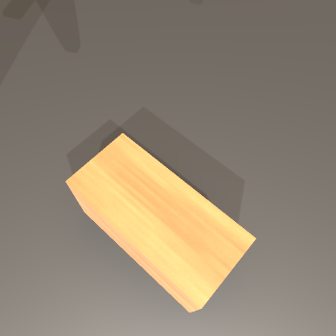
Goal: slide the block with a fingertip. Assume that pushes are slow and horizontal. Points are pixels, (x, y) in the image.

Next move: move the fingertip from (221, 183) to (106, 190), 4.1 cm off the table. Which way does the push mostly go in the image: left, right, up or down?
left

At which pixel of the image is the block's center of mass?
(156, 223)

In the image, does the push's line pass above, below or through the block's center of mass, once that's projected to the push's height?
Above it

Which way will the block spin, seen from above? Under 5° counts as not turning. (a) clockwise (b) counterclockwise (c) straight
b
